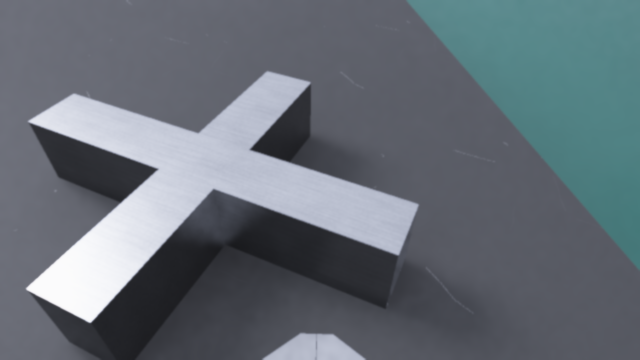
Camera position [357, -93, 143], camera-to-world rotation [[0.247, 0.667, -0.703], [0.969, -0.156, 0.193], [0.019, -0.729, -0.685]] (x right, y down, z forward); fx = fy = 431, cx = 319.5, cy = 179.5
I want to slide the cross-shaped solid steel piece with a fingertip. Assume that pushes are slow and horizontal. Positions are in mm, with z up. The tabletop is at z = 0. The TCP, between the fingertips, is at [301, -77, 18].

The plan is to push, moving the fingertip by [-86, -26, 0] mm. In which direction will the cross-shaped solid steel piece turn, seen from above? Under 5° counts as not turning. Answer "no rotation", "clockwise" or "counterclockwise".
no rotation
